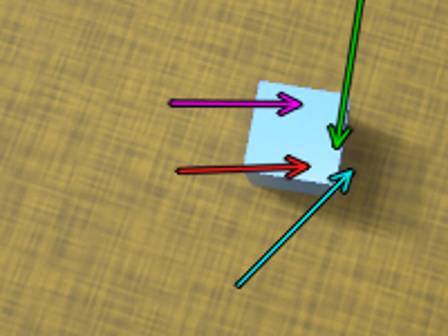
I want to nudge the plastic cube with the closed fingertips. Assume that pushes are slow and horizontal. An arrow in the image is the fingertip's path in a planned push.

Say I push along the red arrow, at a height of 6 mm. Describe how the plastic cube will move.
It slides, and turns counterclockwise by about 40° (seen from above).
